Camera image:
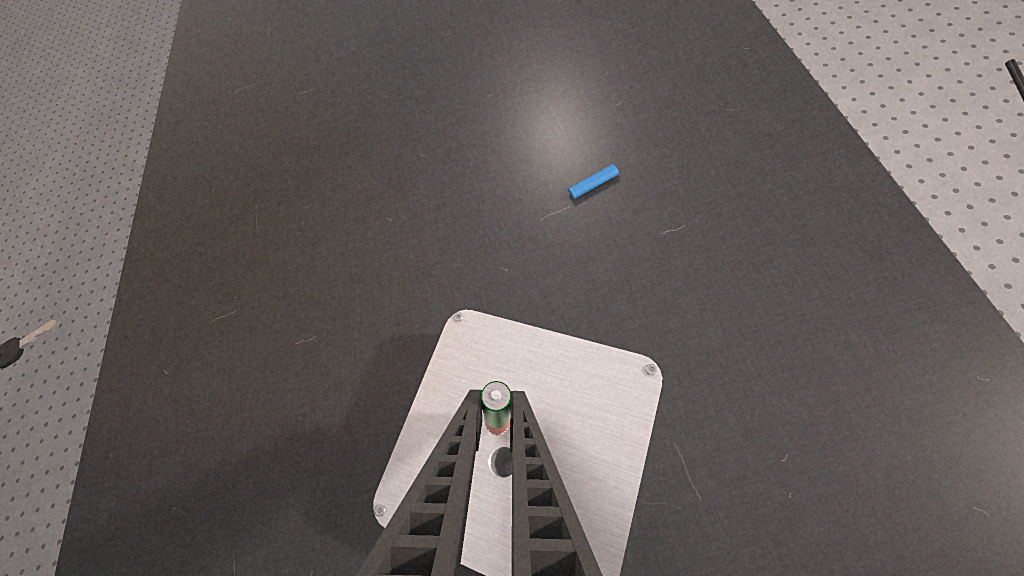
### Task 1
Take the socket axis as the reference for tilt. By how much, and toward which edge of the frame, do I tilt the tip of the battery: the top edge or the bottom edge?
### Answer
3° toward the top edge
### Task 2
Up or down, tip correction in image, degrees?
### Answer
Up 3°
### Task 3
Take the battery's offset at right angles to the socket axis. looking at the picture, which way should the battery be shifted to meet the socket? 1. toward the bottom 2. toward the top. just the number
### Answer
1
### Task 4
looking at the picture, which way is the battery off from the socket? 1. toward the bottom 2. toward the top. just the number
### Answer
2
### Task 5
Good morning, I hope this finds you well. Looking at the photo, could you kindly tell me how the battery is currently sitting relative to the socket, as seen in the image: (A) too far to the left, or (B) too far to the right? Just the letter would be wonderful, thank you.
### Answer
A
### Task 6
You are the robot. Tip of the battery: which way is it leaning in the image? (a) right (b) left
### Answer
b
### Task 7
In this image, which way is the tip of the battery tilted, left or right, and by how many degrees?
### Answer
Left, 14 degrees
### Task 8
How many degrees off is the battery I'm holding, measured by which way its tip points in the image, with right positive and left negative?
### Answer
-14°
